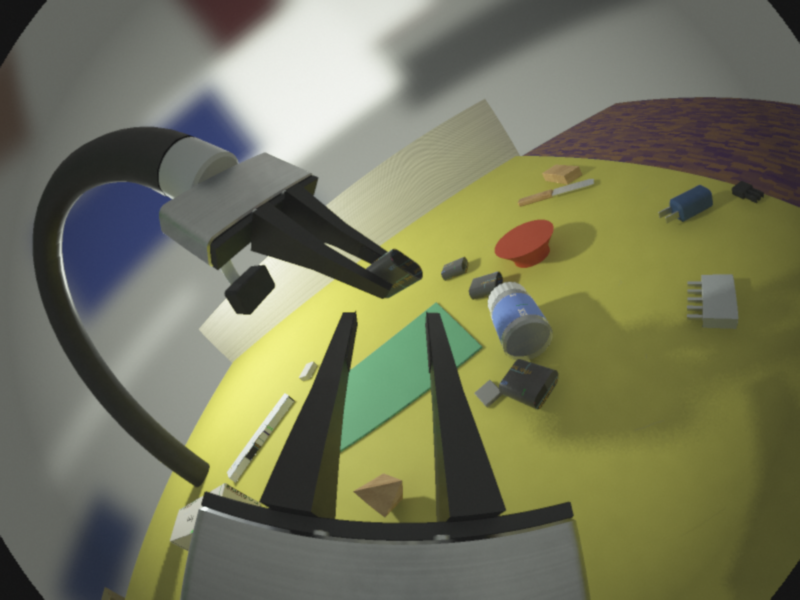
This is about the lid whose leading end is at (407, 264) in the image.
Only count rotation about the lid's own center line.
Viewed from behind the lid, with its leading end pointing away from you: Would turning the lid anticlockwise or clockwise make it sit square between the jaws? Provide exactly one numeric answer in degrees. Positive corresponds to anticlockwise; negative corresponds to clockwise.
19.7
